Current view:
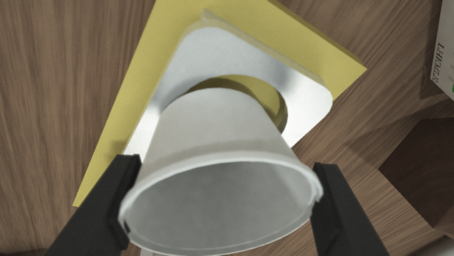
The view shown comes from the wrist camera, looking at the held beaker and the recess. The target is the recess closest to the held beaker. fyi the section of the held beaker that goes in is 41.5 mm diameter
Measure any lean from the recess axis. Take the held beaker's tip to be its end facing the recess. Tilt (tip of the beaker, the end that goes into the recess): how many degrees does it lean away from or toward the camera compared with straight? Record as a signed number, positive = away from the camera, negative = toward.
-2°
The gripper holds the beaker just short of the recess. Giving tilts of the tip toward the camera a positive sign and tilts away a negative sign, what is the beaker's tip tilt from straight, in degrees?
+2°
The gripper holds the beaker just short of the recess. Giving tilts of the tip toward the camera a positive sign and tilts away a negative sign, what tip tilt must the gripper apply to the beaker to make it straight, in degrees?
-2°
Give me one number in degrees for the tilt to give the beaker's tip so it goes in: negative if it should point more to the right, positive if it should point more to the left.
-4°
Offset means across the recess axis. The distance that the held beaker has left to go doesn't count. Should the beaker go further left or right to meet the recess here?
right
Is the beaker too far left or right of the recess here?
left
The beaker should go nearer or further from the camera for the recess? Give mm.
Nearer, 1.1 mm.
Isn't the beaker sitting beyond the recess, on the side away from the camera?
Yes
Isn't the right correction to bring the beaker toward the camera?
Yes
